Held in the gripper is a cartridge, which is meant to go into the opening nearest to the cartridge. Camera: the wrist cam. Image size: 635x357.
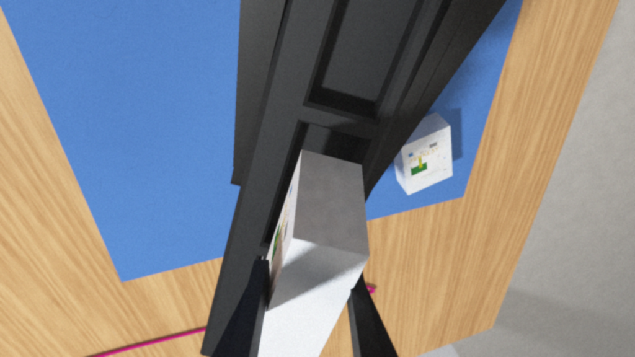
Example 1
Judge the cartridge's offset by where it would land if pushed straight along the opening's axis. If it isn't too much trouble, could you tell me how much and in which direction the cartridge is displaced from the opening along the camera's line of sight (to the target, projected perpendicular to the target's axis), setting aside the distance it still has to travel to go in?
1 mm away from the camera

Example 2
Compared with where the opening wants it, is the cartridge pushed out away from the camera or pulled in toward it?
Pushed out

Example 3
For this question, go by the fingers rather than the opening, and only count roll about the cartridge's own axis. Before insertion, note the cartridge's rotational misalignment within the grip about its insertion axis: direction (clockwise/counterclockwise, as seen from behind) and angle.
Clockwise, 16°

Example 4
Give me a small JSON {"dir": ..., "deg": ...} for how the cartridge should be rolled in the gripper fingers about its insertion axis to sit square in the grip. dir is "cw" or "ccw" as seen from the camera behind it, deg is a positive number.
{"dir": "ccw", "deg": 16}

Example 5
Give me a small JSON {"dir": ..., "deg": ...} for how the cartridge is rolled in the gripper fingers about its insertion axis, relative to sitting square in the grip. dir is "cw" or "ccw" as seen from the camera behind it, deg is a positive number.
{"dir": "cw", "deg": 16}
